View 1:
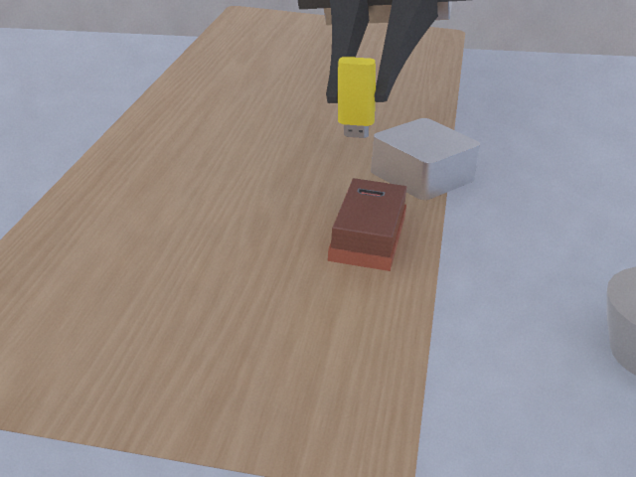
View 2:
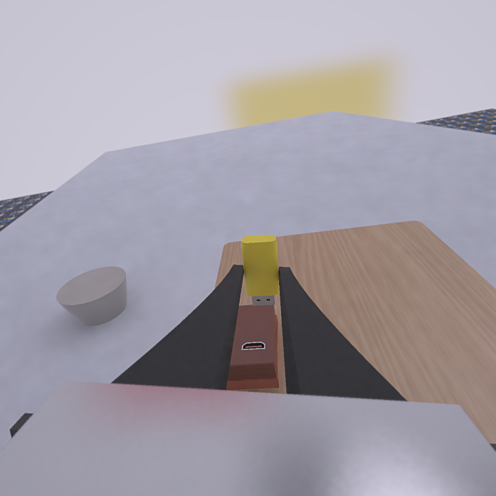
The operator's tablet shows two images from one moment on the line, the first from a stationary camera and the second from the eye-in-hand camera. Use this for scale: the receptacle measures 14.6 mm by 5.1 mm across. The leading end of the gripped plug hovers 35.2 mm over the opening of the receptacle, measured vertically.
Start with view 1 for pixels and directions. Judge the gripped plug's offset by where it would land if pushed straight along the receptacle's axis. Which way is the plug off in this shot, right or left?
It's off to the left.
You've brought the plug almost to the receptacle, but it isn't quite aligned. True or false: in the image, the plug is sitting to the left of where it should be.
True
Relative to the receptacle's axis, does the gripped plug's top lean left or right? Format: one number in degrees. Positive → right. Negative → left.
-4
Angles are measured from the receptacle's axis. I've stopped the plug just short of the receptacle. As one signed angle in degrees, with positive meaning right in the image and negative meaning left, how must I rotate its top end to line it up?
4°
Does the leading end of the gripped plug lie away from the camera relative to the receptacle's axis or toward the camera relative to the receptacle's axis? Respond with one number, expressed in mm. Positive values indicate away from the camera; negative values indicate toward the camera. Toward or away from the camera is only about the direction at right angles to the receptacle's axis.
+1.1
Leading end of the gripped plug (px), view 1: (356, 136)
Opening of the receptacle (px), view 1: (370, 192)
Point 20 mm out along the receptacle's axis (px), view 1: (373, 162)
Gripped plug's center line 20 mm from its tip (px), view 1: (356, 103)
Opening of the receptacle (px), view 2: (253, 345)
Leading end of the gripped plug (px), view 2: (263, 303)
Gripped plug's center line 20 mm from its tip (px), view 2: (261, 276)
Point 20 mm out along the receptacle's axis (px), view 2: (249, 323)
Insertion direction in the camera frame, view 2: [0.15, 0.88, 0.46]
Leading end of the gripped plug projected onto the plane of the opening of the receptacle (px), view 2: (270, 344)
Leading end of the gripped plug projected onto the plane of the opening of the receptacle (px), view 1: (351, 190)
